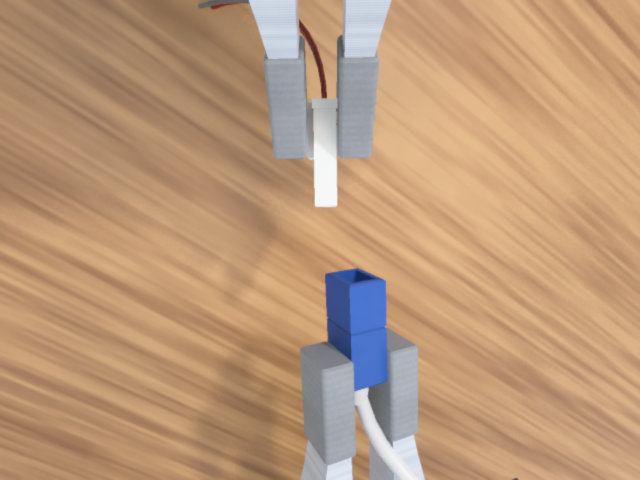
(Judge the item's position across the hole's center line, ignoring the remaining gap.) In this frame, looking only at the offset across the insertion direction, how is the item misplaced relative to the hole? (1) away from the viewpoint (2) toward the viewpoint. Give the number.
1
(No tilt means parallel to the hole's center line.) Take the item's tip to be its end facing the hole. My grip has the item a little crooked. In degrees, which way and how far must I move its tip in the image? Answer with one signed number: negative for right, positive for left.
-2°
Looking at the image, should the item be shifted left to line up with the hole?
No
